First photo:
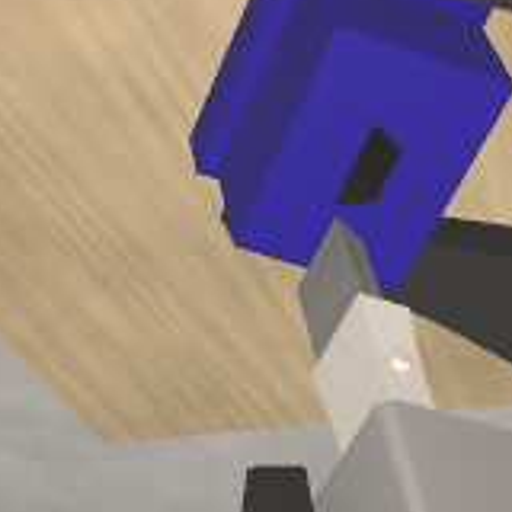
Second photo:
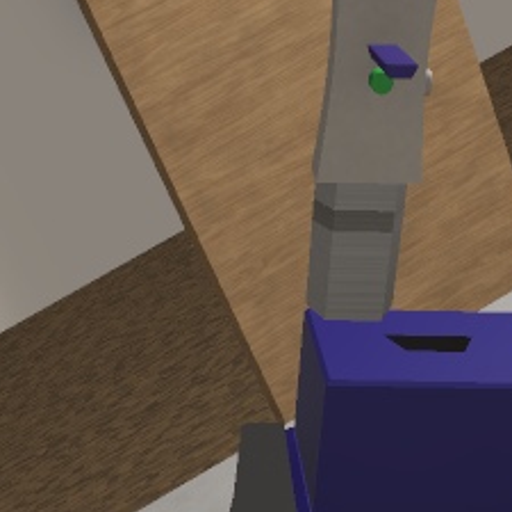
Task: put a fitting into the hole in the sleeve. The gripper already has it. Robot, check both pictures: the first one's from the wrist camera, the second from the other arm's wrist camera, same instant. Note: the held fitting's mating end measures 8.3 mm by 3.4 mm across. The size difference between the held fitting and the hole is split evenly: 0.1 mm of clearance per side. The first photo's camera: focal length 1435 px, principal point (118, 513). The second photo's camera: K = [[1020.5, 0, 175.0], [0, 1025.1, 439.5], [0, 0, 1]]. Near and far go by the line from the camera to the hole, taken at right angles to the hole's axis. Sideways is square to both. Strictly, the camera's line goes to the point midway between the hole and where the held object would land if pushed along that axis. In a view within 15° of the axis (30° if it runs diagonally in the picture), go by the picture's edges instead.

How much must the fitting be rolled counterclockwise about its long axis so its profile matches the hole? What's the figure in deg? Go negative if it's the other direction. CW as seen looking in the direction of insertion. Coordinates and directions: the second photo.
1
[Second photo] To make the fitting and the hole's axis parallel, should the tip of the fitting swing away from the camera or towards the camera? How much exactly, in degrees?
towards, 1°
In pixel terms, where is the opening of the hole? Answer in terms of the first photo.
(370, 171)
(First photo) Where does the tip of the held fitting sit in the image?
(332, 256)
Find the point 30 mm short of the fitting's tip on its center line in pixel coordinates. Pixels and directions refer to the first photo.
(400, 474)
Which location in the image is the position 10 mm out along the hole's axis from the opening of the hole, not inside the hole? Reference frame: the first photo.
(393, 230)
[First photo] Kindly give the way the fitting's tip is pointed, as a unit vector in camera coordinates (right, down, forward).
[-0.07, -0.69, 0.72]
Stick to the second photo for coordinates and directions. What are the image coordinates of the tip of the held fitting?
(351, 313)
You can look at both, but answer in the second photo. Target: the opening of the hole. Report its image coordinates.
(431, 343)
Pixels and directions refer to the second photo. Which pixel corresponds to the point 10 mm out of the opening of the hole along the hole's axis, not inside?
(447, 241)
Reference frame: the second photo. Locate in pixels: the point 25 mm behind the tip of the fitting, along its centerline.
(379, 30)
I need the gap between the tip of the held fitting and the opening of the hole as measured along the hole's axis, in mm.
2.6 mm
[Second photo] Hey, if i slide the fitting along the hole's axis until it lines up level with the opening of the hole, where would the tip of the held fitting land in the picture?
(348, 339)
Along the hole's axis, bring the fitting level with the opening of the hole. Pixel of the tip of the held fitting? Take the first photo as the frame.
(327, 241)
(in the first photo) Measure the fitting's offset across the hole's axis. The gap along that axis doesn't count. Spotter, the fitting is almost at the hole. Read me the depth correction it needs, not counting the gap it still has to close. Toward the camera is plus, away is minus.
+5.5 mm
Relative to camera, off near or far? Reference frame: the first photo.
Far
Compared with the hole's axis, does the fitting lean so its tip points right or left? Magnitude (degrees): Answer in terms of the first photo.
0°
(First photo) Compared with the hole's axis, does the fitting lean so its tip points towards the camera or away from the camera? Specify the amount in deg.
towards, 1°
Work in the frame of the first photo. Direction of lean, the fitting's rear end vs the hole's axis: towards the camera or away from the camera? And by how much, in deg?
away, 1°
